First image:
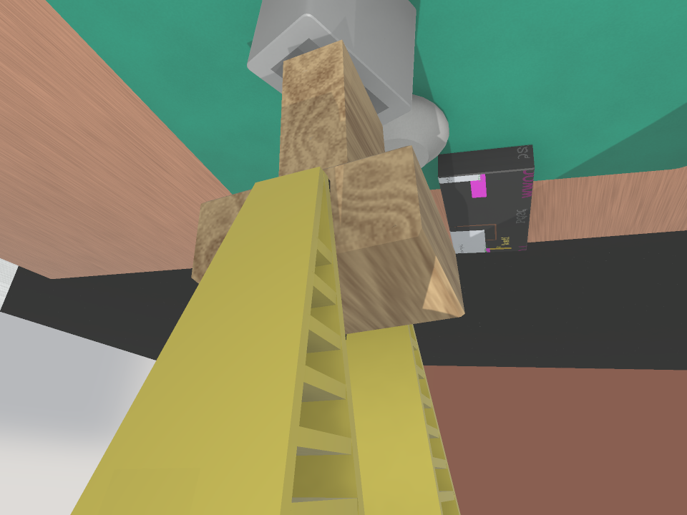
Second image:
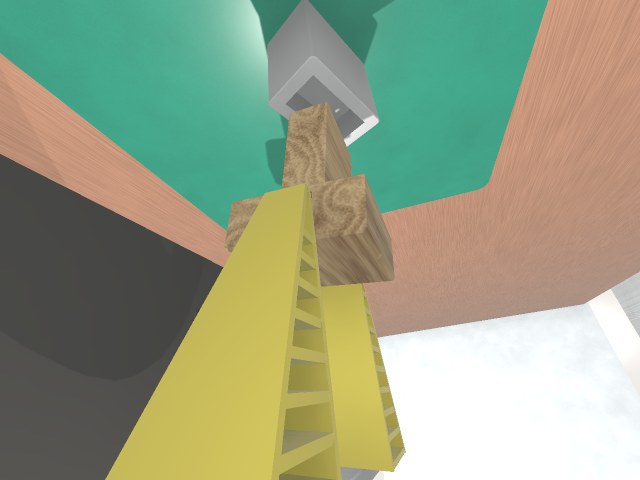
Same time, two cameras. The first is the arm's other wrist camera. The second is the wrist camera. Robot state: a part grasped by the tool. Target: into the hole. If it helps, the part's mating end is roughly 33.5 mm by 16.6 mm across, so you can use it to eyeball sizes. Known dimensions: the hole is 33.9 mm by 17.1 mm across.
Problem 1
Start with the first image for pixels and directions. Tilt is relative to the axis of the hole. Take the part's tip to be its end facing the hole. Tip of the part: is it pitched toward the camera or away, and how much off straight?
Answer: Away, 4°
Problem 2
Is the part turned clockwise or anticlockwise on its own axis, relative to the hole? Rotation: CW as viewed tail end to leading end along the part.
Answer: Clockwise
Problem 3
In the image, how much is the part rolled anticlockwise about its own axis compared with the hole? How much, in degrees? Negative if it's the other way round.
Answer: -22
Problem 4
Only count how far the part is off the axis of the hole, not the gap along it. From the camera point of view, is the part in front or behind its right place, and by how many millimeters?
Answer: In front, 6.0 mm
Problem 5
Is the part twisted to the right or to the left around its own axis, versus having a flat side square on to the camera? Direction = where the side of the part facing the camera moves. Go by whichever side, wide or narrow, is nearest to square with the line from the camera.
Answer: Left
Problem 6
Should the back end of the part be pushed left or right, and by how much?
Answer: Left, 7°
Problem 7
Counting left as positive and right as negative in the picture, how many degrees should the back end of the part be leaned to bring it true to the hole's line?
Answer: 7°
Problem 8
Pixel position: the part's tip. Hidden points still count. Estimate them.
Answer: (337,96)
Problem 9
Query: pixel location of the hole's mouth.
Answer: (331,89)
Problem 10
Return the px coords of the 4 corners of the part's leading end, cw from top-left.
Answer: (283,61), (342,39), (382,125), (333,140)
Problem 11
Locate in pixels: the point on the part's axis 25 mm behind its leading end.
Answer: (339,166)
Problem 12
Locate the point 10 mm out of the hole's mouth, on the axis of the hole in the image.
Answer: (328,114)
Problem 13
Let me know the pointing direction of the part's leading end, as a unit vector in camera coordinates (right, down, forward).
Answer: [-0.03, -0.89, 0.45]
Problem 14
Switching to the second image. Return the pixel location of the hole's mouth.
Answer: (326,113)
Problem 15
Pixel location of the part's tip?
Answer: (322,136)
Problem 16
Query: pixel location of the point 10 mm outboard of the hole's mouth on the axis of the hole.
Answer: (329,129)
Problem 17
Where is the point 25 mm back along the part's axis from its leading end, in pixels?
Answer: (321,182)
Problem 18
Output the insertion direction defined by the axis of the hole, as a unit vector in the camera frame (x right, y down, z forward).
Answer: [-0.10, -0.88, 0.47]
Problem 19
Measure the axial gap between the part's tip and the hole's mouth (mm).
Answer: 8.0
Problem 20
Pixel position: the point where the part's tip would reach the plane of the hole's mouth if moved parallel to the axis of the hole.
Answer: (321,124)
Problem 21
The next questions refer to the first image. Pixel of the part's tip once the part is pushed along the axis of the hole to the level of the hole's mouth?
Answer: (339,75)
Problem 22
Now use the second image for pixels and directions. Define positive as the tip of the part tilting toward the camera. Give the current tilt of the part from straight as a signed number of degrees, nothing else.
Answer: 2
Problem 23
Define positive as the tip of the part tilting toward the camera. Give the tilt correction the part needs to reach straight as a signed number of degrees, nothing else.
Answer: -2
